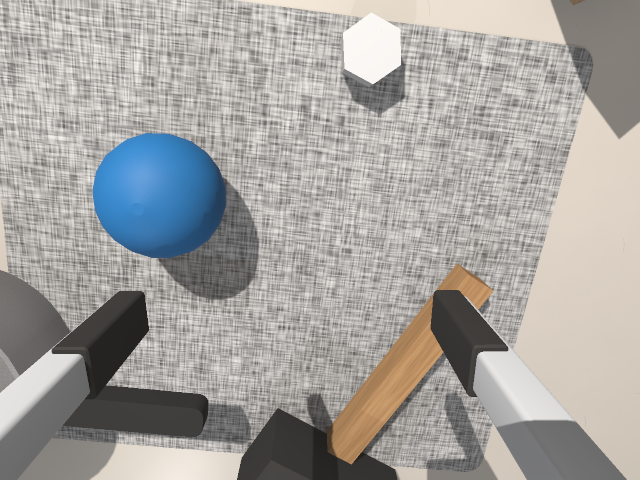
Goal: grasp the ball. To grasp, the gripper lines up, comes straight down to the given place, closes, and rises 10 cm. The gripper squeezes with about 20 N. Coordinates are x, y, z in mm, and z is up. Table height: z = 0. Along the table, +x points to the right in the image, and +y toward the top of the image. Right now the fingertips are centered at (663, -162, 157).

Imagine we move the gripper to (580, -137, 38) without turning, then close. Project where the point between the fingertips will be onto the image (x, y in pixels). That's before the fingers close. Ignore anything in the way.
(156, 180)

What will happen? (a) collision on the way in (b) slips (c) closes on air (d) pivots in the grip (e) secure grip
e

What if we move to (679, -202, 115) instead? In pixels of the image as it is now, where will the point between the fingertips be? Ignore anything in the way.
(334, 352)

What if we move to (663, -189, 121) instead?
(296, 332)

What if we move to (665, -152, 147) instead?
(299, 271)

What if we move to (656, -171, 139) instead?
(273, 312)

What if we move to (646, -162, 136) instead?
(247, 284)

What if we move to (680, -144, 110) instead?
(337, 220)

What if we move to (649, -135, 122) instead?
(257, 205)
